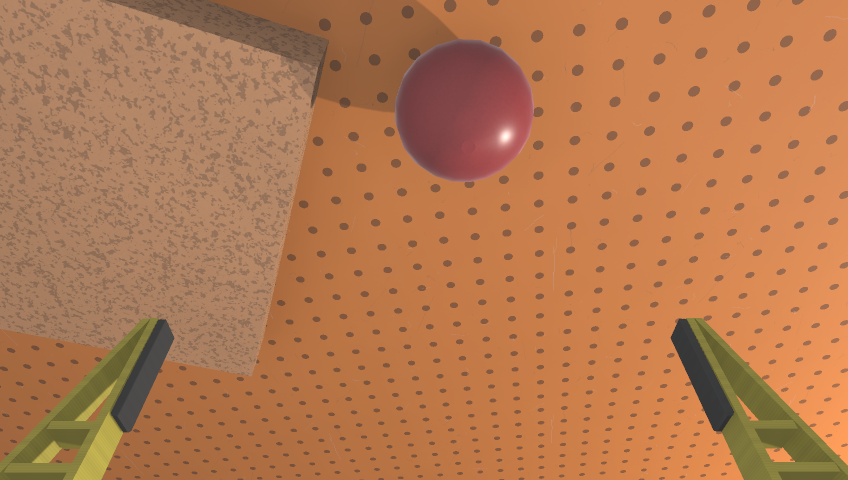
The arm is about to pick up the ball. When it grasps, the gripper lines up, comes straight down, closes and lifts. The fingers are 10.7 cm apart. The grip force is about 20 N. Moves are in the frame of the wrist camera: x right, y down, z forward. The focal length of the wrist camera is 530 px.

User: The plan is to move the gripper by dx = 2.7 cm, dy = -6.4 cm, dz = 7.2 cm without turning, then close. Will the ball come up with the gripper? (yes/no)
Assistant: yes

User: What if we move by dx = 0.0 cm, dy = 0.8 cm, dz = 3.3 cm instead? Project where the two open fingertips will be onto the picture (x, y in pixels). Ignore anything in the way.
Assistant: [229, 336] and [618, 335]

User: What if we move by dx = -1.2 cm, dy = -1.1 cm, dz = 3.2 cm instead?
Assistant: [183, 267] and [576, 267]

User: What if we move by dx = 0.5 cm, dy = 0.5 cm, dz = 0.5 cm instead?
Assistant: [205, 346] and [686, 345]

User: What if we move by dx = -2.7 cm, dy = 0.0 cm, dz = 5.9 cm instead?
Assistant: [176, 297] and [505, 297]

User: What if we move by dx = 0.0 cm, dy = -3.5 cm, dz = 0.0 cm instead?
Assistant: [171, 161] and [673, 161]

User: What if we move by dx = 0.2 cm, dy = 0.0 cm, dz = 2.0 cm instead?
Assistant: [219, 314] and [645, 314]
